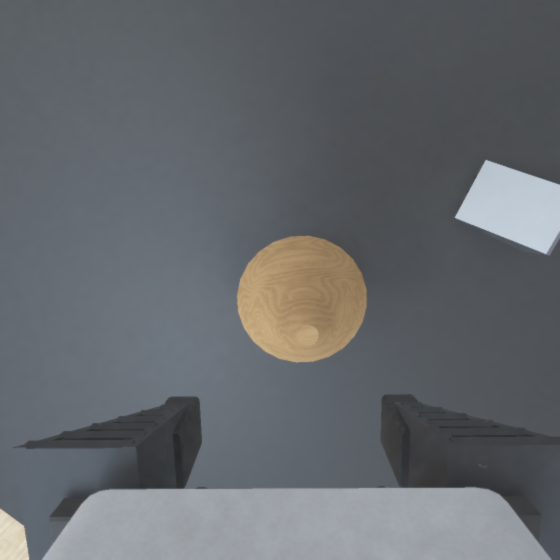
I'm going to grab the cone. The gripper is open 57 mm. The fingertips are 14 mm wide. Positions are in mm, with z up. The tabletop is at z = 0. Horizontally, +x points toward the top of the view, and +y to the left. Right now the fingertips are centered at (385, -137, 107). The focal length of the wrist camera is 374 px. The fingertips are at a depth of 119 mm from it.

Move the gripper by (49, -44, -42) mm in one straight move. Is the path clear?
Yes

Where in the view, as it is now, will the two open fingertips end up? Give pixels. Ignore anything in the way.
(327, 254) and (469, 251)

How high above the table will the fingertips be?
65 mm

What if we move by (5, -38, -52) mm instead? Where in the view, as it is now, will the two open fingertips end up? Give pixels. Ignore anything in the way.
(310, 350) and (438, 348)

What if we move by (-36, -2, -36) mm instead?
(228, 453) and (361, 452)

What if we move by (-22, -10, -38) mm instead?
(247, 420) and (381, 419)

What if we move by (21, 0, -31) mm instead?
(217, 328) and (363, 326)
